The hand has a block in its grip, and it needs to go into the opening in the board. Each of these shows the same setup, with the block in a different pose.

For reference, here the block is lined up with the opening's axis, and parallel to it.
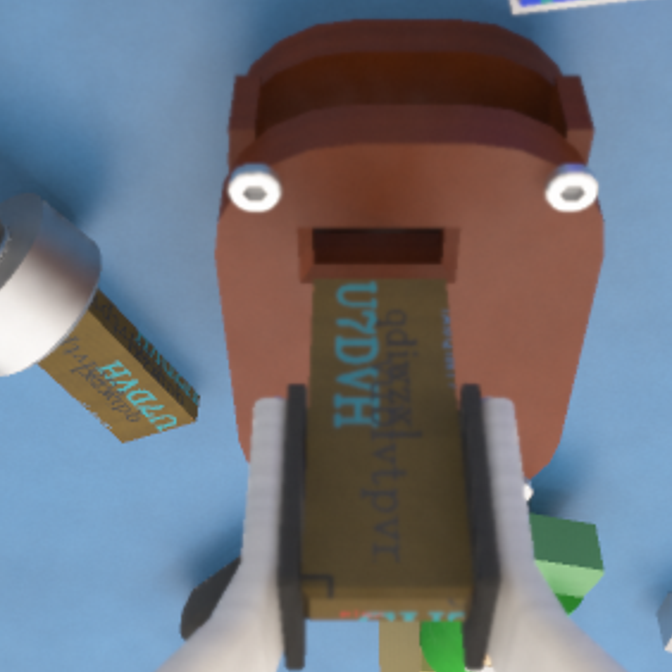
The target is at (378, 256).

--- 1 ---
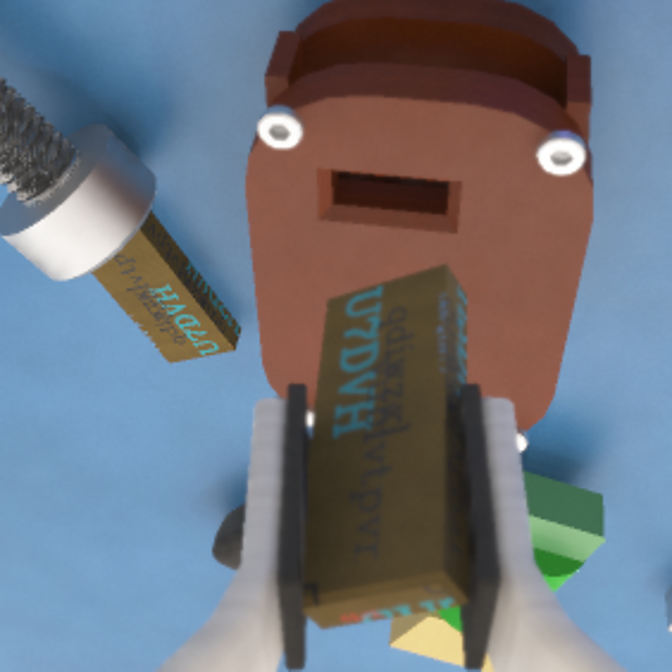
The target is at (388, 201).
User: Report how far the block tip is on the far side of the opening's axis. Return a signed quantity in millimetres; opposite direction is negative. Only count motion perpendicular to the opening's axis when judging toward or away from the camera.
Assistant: -5.2

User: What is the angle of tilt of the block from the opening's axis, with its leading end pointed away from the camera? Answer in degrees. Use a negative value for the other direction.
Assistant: +1

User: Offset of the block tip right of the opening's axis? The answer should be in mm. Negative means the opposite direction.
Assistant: +2.7

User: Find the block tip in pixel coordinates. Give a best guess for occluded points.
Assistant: (396, 292)

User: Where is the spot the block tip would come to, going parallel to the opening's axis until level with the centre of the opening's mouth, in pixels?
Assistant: (414, 175)

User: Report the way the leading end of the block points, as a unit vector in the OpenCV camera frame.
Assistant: [0.07, -0.67, 0.74]

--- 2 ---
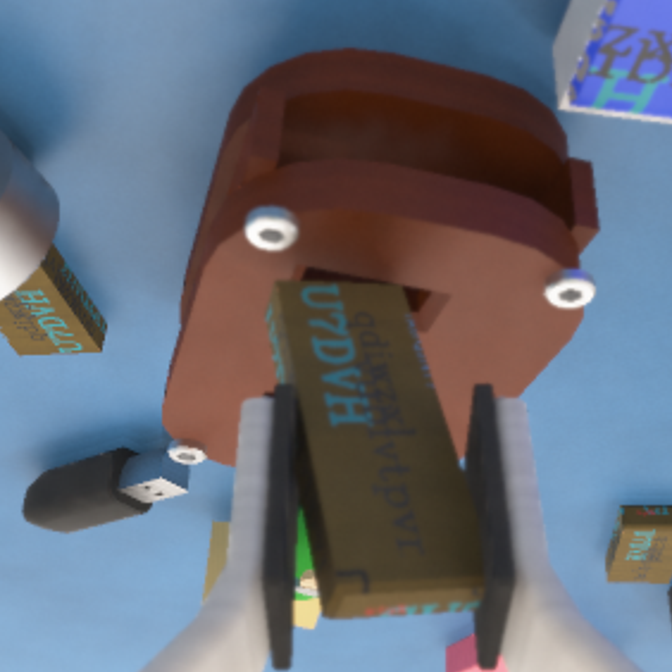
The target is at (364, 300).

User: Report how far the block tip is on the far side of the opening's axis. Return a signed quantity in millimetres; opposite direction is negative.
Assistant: -4.5

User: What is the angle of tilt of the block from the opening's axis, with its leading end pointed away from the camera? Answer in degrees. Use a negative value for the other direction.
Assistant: +11

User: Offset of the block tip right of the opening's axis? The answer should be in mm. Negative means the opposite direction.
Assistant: -3.7

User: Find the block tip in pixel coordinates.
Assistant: (332, 295)

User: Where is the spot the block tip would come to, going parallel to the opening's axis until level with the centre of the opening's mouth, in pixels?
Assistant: (333, 277)

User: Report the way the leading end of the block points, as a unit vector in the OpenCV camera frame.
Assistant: [-0.20, -0.66, 0.73]

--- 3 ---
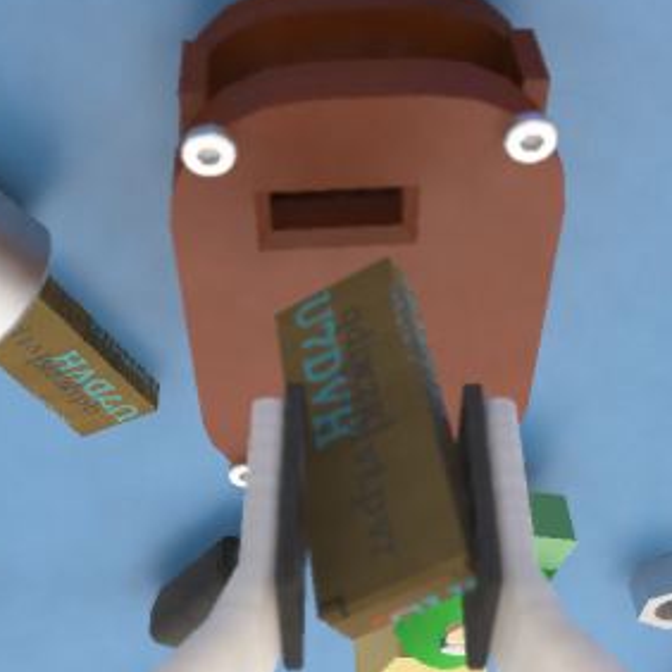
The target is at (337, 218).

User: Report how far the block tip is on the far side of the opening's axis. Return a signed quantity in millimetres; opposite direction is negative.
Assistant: +5.2

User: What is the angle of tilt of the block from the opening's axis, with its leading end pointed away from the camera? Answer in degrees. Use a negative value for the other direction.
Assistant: 0

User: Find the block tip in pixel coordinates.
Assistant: (341, 294)

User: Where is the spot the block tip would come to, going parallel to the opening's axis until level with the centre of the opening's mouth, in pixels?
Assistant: (338, 251)

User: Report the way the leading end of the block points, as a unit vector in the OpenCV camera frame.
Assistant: [-0.16, -0.66, 0.73]

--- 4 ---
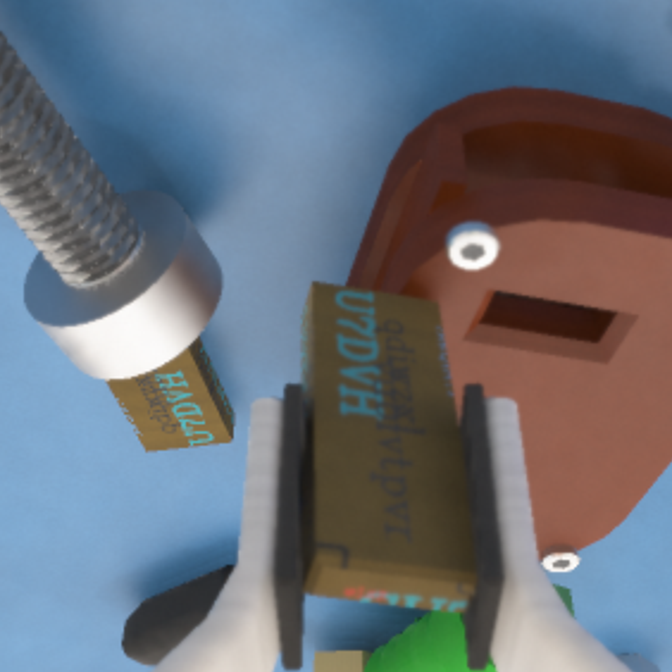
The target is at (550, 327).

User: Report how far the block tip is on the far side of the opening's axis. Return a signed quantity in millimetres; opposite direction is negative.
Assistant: -7.4

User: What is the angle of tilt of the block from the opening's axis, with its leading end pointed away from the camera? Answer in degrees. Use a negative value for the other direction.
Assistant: +7

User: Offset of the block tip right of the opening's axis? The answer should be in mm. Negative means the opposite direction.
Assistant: -20.3

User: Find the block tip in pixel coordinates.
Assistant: (369, 305)

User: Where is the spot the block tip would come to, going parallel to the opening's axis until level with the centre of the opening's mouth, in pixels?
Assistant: (369, 302)

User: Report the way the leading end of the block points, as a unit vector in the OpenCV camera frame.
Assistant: [-0.04, -0.57, 0.82]
